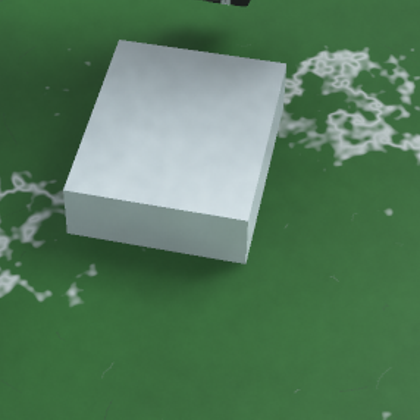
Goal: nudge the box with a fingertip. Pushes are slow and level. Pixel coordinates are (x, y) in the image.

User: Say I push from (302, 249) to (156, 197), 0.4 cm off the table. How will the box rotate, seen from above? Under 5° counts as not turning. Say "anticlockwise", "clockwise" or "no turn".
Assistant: clockwise
